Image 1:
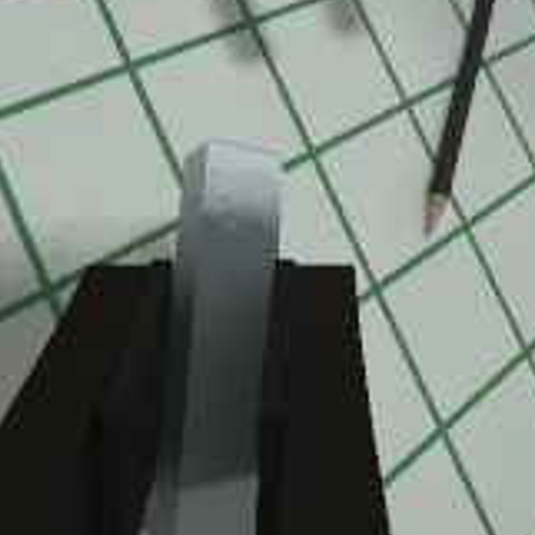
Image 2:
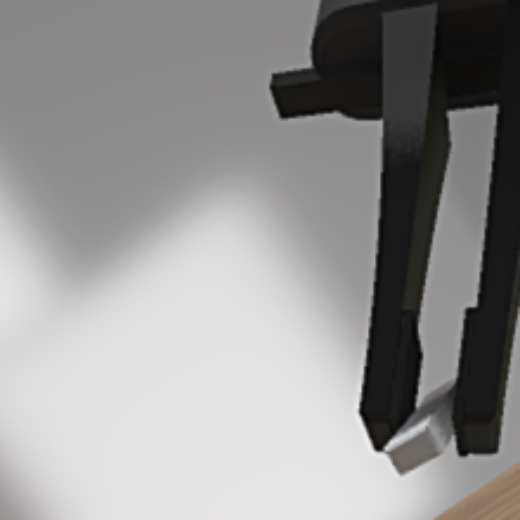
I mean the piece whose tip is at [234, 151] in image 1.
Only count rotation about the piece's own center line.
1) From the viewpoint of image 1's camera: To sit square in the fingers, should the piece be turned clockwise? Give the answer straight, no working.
no

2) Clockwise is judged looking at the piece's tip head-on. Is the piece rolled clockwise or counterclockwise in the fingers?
counterclockwise

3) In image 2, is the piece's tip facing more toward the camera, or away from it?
toward
